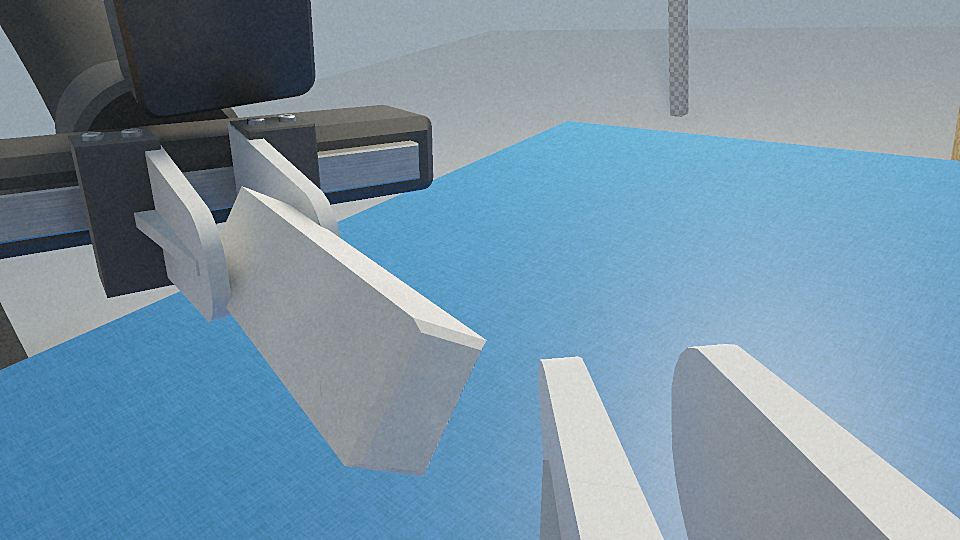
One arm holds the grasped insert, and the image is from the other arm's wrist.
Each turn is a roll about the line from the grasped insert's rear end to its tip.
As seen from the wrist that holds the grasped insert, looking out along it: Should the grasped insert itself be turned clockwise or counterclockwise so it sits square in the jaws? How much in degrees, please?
30 deg clockwise

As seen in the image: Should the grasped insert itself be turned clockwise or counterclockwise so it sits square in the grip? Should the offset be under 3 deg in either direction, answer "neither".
Counterclockwise

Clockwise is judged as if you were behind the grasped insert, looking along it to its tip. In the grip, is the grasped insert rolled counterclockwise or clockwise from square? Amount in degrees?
30 deg counterclockwise
